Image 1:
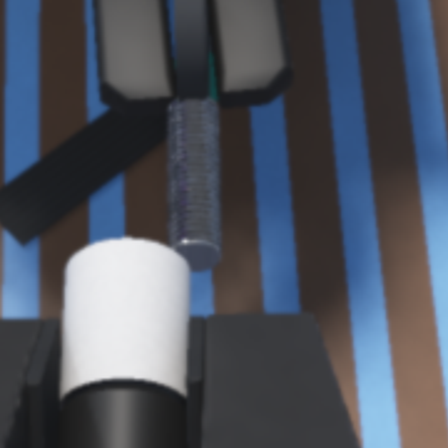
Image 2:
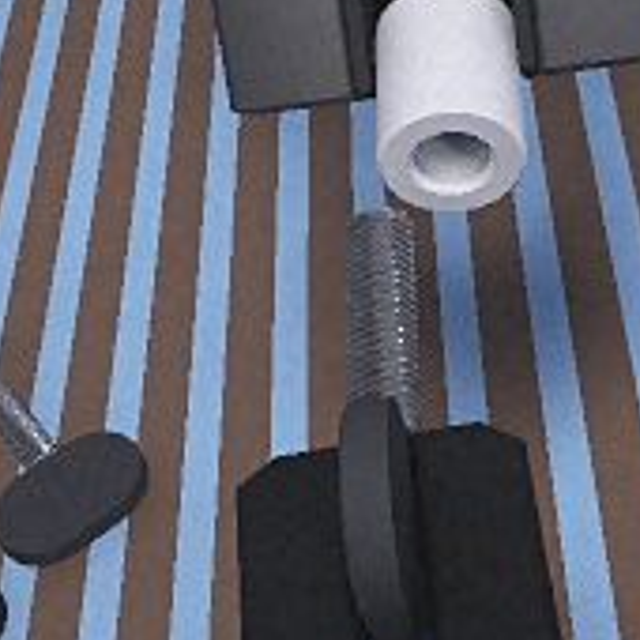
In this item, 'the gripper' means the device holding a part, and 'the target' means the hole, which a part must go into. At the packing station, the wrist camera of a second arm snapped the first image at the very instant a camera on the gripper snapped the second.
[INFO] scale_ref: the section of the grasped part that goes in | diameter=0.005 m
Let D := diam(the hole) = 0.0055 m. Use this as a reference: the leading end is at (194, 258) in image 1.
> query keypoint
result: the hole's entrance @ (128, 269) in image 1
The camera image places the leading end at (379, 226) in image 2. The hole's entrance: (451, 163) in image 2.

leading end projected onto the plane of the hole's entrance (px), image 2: (379, 198)
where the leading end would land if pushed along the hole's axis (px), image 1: (194, 284)
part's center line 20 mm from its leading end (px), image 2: (387, 467)
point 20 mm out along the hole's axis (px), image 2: (461, 387)
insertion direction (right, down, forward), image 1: [0.01, 0.81, -0.59]
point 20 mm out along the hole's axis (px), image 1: (133, 91)
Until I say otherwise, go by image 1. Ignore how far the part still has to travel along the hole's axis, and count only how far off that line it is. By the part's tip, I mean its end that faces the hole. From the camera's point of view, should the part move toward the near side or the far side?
Toward the near side.
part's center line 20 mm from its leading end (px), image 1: (193, 94)
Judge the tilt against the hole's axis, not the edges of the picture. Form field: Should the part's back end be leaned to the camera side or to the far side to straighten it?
The back end should be leaned 4.8° to the camera side.
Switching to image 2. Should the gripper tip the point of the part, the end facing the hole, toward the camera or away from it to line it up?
Away from it
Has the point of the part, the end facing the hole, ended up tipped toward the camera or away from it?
Toward the camera
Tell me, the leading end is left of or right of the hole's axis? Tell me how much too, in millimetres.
5.4 mm left
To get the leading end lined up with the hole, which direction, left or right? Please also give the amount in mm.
5.4 mm right
